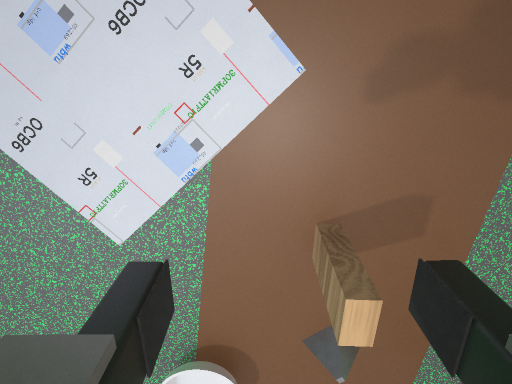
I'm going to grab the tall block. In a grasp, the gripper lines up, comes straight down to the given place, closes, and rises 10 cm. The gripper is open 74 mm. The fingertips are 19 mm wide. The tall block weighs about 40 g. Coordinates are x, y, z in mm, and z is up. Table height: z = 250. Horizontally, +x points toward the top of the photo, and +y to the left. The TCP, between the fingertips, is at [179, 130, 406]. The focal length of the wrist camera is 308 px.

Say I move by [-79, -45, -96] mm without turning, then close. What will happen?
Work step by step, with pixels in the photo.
Open fingertips: [284, 292] and [391, 291]
Their height above the table: 59 mm
Way in: clear.
The fingers overlap it by 35 mm from their tips.
Width at the pads: 21 mm
Once gripped, the pads press on it head-on.
Weight: about 40 g
Center of mass: [339, 274], 5 mm horizontally from the middle of where it's gripped
The pads can hold that.
Answer: It's held firmly, and lifts cleanly.

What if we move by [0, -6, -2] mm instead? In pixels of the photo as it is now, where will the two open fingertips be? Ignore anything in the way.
[192, 280] and [427, 279]

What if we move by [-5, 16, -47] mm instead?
[165, 228] and [327, 227]
